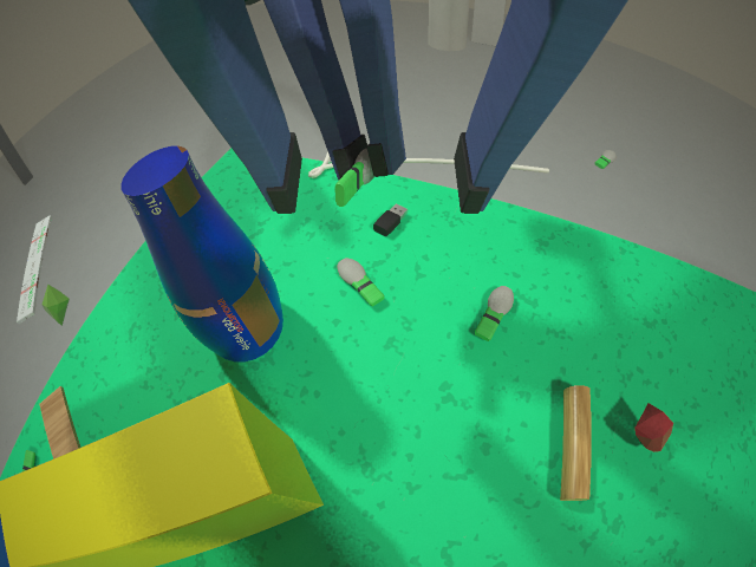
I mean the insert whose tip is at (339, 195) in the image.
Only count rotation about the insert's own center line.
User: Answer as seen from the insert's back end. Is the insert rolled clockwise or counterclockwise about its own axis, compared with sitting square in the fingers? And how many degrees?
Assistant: counterclockwise, 15 degrees

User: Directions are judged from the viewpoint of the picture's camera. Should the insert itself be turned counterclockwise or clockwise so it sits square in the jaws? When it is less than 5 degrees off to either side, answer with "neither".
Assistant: counterclockwise
